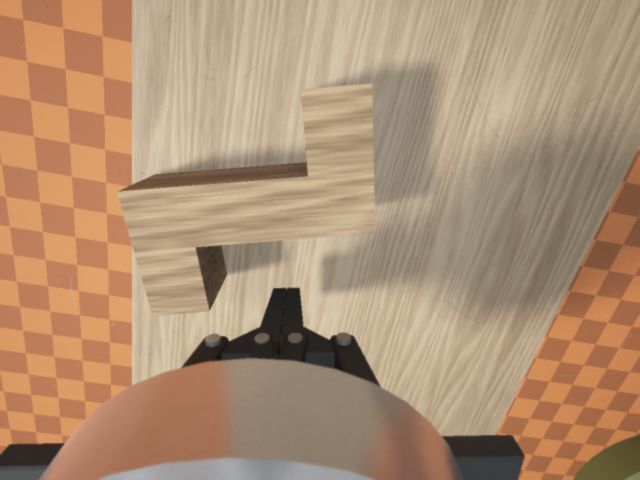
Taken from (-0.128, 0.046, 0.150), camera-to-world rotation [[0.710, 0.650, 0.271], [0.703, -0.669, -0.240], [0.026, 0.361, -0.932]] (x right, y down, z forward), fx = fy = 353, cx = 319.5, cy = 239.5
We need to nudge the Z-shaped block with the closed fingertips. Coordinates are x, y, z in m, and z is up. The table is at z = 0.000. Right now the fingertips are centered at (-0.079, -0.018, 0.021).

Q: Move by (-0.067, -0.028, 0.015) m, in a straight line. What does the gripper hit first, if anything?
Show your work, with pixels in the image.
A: Path of the gripper's tip: (287, 307) to (88, 265)
Height above the table: 0.021 m to 0.036 m
After 0.027 m, a finger hits the Z-shaped block at (208, 311).
Answer: The Z-shaped block

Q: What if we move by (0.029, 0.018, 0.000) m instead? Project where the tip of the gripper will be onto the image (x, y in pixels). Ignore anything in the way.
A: (365, 321)

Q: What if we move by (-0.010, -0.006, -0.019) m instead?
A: (265, 280)

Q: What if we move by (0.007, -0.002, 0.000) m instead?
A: (295, 320)
